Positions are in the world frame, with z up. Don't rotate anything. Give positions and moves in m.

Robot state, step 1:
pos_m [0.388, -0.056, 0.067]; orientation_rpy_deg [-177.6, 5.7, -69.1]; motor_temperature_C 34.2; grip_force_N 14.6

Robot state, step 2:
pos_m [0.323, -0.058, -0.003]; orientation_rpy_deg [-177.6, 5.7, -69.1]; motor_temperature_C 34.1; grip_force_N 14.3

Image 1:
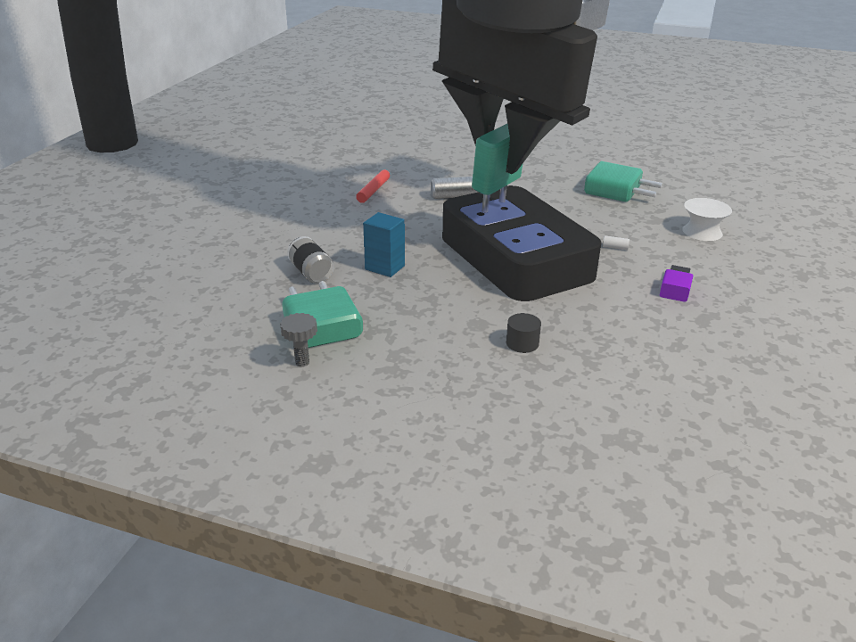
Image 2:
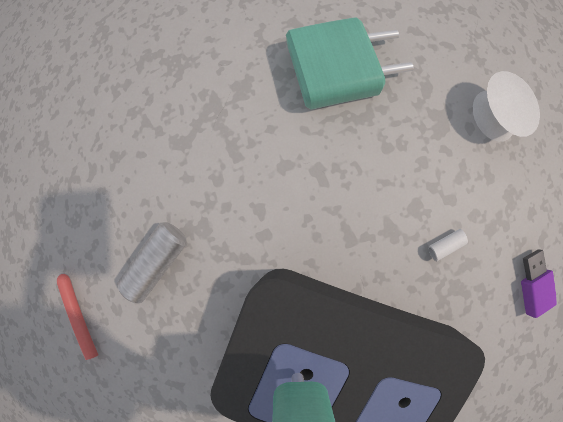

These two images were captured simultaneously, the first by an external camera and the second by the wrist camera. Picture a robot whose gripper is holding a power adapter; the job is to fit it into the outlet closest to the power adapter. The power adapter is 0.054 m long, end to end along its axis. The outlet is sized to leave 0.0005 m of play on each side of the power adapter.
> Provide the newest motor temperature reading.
34.1 C
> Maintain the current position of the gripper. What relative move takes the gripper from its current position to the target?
[0.000, 0.000, 0.000]
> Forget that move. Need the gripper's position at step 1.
[0.388, -0.056, 0.067]
